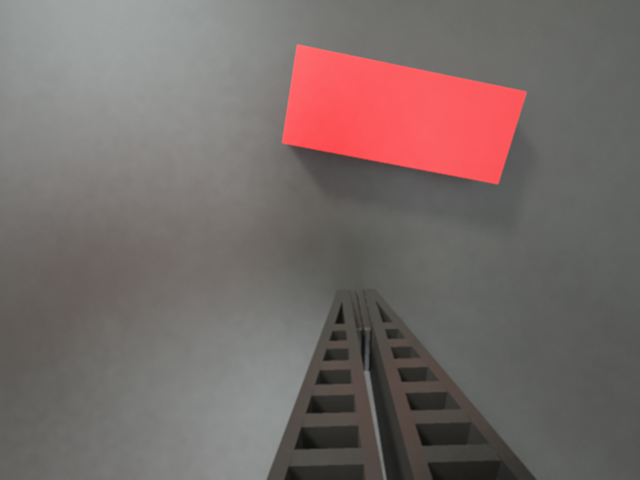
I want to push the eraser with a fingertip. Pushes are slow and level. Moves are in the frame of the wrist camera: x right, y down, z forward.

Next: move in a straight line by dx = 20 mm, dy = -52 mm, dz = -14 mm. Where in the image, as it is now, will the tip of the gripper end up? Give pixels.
(433, 128)

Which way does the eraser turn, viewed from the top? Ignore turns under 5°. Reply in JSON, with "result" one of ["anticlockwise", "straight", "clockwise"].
{"result": "anticlockwise"}
